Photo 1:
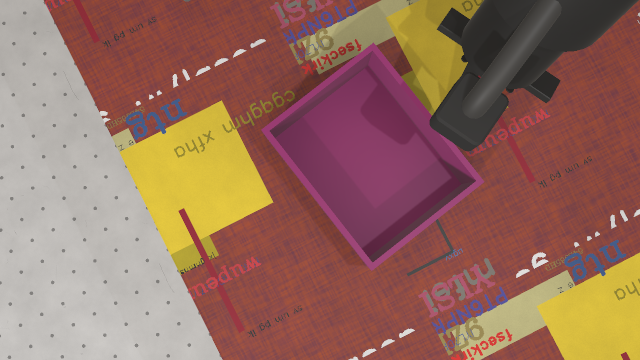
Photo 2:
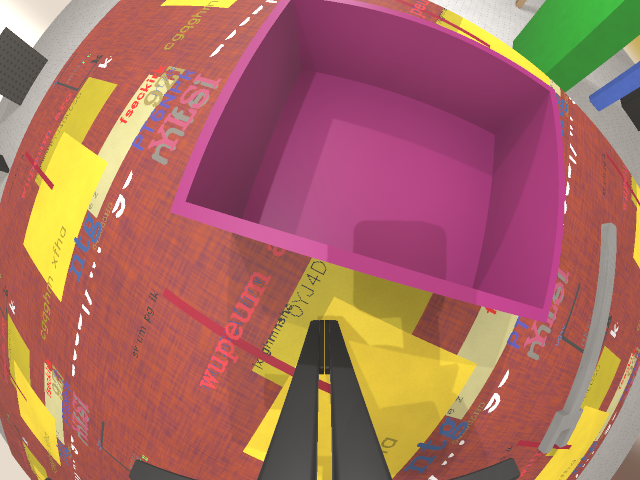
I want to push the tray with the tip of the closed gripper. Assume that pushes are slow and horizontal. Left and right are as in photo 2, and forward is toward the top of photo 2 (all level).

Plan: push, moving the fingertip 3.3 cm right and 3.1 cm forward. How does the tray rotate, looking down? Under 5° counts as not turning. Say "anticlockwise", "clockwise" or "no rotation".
anticlockwise
